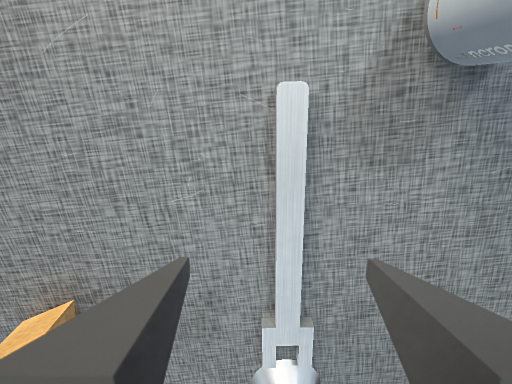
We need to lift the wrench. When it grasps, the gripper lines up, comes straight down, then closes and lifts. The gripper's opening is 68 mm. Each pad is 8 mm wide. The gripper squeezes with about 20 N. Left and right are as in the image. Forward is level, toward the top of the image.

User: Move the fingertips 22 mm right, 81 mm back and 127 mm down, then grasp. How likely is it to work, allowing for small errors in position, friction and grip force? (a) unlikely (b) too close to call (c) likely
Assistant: c
